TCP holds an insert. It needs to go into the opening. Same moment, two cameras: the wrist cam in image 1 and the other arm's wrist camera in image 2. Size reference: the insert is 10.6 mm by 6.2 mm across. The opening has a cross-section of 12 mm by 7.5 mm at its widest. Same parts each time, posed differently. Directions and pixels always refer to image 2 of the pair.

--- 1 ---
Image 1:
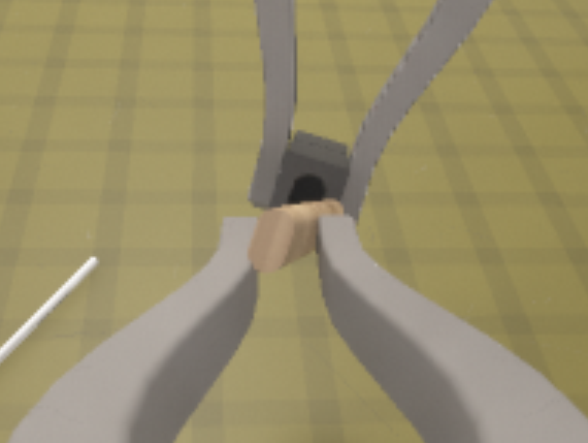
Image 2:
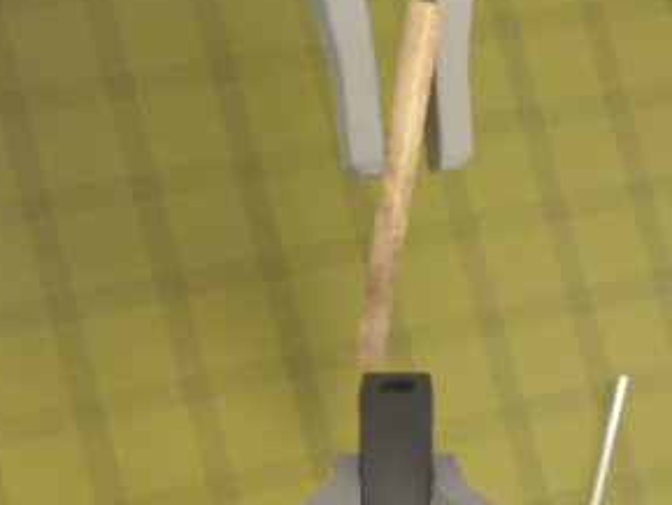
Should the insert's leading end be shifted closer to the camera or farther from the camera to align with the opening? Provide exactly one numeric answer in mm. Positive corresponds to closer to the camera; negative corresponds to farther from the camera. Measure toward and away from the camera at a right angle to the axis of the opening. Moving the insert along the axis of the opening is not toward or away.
+2.3
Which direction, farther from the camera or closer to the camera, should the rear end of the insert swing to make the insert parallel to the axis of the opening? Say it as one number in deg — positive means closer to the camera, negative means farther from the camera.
-7
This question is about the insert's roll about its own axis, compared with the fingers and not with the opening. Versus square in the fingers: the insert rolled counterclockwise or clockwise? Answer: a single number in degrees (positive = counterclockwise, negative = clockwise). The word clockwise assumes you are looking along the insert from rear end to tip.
-20
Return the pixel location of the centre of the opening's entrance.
(396, 384)

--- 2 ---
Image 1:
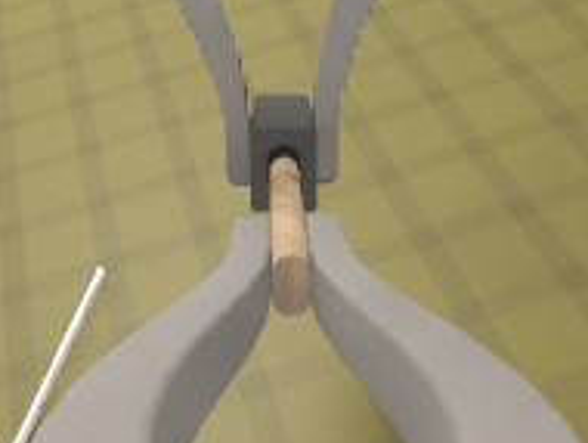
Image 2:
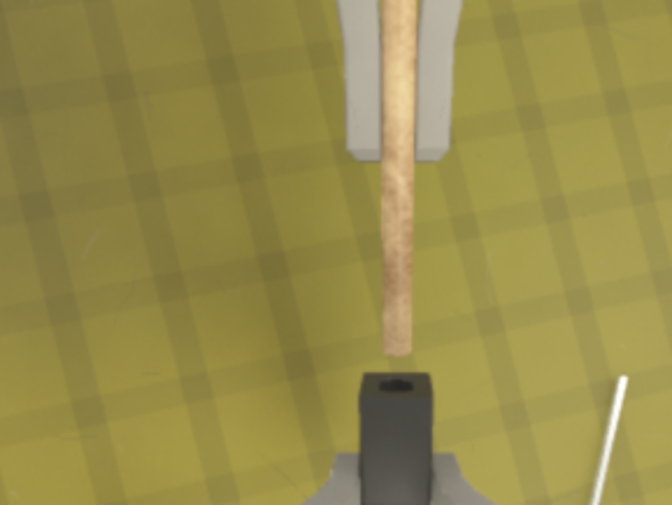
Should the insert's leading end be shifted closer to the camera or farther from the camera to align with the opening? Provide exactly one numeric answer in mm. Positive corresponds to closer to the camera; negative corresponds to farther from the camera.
0.0
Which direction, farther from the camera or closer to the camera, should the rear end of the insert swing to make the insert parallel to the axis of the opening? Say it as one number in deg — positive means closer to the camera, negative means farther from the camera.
0
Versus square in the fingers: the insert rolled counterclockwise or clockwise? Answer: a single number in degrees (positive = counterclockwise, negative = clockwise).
0
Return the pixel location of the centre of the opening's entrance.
(396, 384)

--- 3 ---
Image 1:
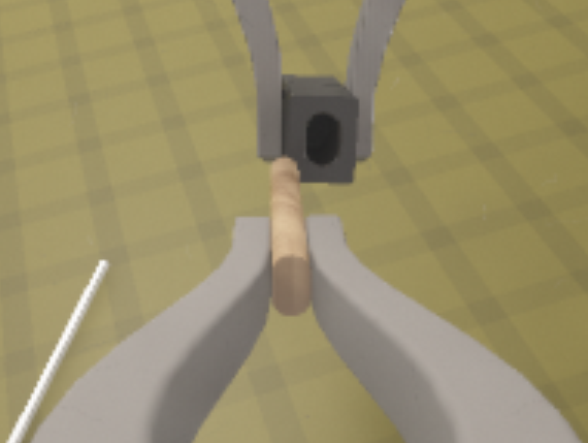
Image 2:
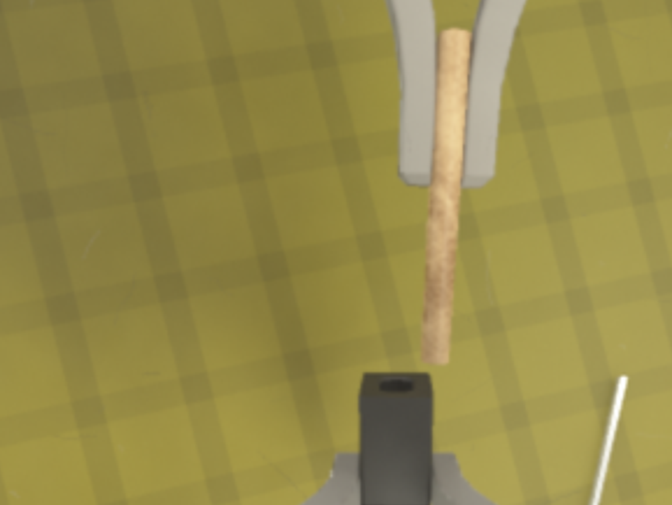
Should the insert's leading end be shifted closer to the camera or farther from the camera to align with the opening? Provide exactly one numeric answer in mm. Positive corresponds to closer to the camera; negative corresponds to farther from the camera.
+8.9
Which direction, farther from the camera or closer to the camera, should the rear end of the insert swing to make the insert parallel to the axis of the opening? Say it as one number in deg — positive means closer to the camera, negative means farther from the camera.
+3
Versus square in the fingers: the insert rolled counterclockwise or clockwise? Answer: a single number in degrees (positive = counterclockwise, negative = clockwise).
0
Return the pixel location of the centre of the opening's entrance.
(396, 384)

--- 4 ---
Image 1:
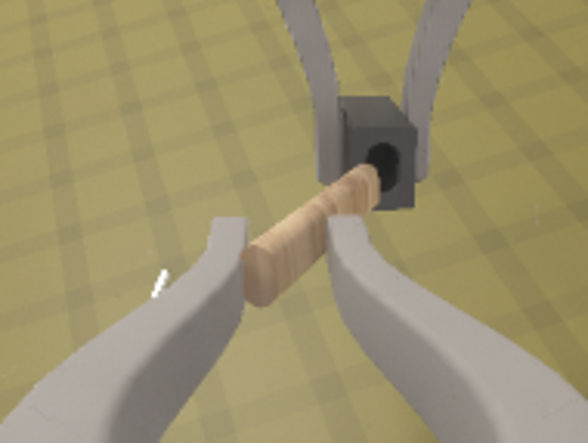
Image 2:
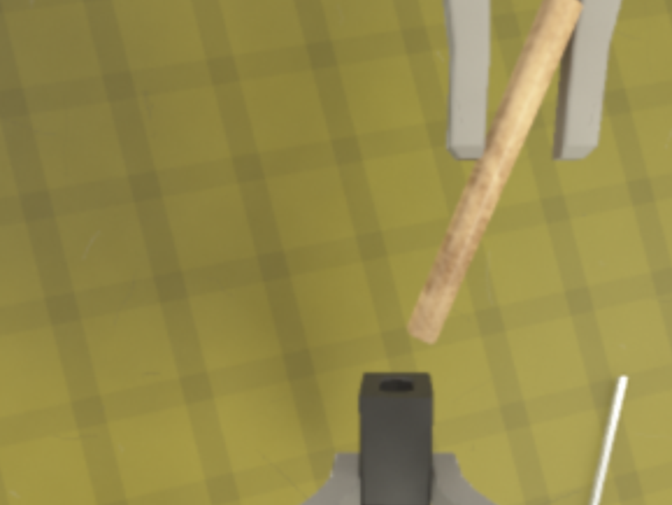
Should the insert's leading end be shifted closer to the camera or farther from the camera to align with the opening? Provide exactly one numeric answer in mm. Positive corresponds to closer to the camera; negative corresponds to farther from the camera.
+1.5
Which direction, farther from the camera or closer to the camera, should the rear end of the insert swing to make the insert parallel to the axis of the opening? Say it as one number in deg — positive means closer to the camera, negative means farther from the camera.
-1
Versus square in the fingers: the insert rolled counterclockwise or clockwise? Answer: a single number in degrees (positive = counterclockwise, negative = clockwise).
+5
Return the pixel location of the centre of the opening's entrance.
(396, 384)

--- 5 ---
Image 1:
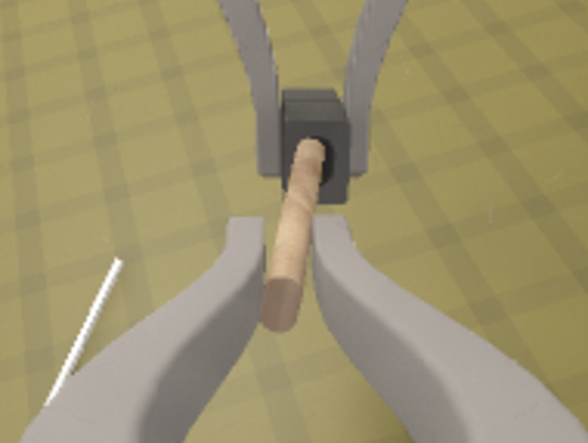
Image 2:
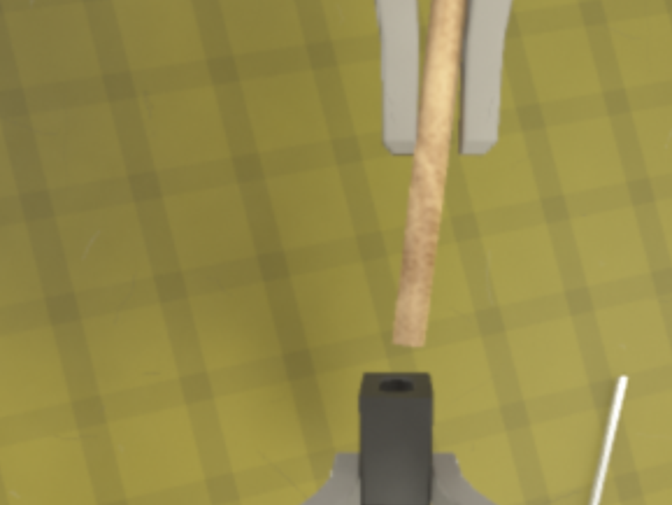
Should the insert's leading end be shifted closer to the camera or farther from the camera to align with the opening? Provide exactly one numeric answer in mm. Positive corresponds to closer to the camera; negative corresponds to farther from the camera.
-3.1
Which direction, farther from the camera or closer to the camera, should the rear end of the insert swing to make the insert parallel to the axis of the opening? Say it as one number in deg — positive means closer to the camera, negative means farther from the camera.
+7
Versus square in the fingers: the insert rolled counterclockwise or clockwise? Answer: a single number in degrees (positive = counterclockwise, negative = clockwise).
-11
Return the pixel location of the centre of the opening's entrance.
(396, 384)
